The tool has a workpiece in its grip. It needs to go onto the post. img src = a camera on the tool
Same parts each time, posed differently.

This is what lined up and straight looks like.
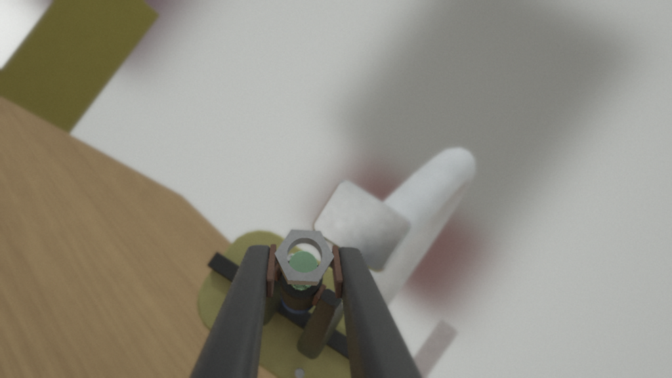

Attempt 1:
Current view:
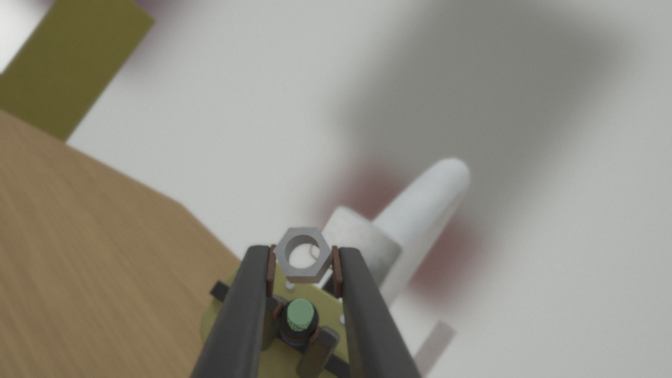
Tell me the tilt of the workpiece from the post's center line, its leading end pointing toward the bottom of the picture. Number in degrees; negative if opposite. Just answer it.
7.5

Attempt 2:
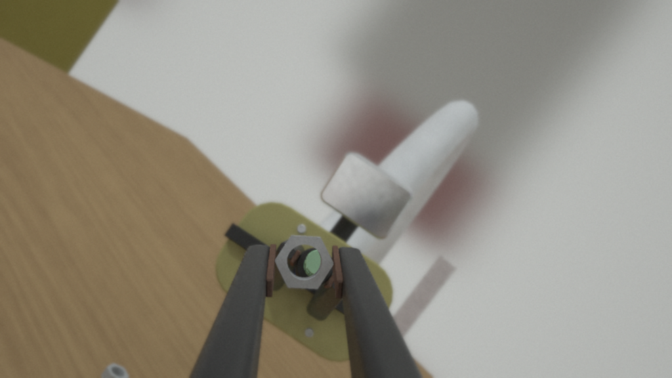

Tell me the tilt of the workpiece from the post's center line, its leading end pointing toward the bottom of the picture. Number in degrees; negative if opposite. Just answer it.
-7.3

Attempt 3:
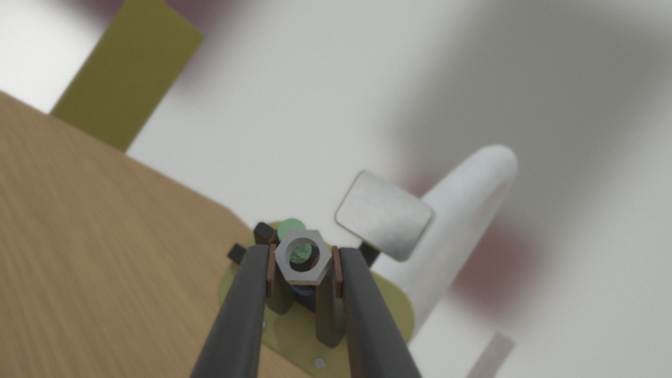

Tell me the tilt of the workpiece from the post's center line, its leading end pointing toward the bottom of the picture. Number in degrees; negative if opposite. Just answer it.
-0.6
